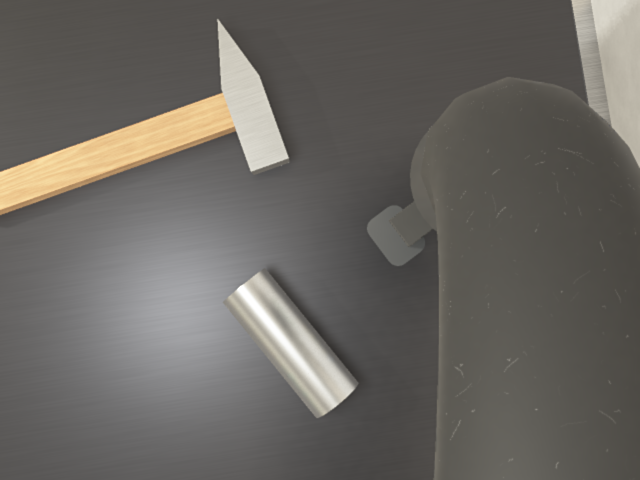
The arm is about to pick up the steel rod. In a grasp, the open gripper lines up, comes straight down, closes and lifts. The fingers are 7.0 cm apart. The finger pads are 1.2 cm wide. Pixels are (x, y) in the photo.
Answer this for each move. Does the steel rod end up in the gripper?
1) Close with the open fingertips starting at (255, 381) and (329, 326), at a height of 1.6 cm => Yes
